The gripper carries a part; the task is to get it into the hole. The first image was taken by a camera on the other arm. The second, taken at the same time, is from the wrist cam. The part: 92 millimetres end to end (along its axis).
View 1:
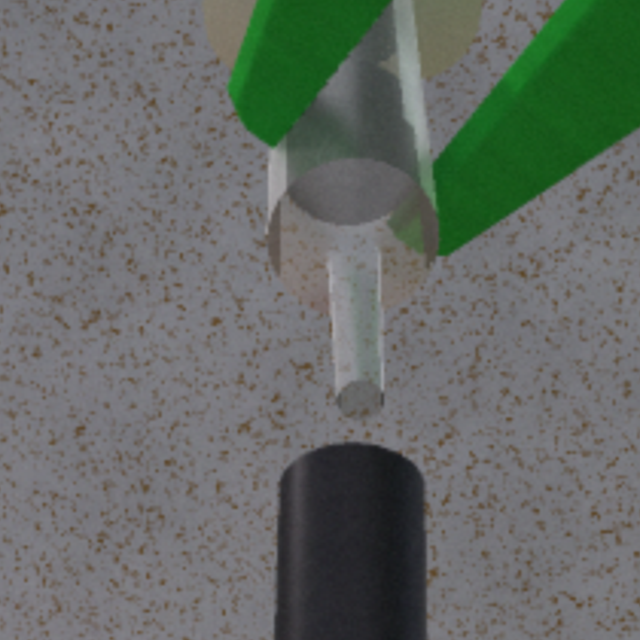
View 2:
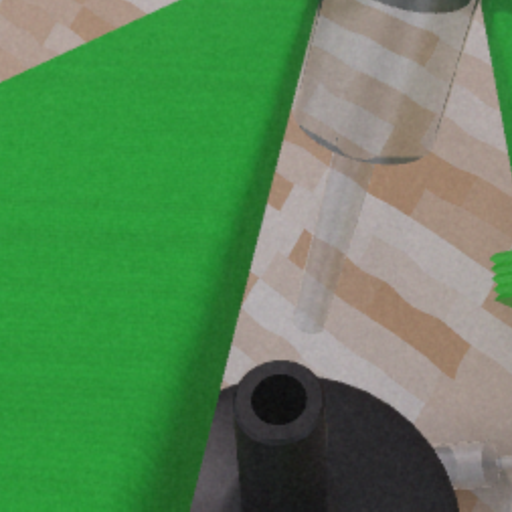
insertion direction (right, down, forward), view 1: [-0.03, 0.88, -0.48]
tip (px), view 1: (360, 400)
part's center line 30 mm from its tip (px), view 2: (377, 73)
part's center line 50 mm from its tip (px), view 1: (347, 111)

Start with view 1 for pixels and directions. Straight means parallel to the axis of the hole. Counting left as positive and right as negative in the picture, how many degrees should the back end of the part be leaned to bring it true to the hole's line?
-2°
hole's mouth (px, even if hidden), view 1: (351, 484)
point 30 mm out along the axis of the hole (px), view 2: (269, 213)
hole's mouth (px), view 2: (279, 399)

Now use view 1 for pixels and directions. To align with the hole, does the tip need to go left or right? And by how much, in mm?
left, 0.6 mm
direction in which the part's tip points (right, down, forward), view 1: [-0.02, 0.67, -0.74]

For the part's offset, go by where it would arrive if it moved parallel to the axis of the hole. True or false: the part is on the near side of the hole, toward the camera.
False

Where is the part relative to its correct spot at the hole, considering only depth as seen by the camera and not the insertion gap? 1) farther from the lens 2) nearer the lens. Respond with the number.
1

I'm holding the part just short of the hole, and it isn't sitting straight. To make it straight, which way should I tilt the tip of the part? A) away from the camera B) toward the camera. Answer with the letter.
A
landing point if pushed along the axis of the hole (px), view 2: (310, 380)
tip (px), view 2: (308, 322)
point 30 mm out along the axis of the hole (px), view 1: (354, 164)
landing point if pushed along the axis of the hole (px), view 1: (359, 517)

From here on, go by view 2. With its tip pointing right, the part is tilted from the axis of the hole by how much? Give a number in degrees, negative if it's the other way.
-14

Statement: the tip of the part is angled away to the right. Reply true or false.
false

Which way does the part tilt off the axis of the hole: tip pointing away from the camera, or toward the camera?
toward

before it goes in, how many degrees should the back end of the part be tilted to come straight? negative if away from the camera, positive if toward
+13°
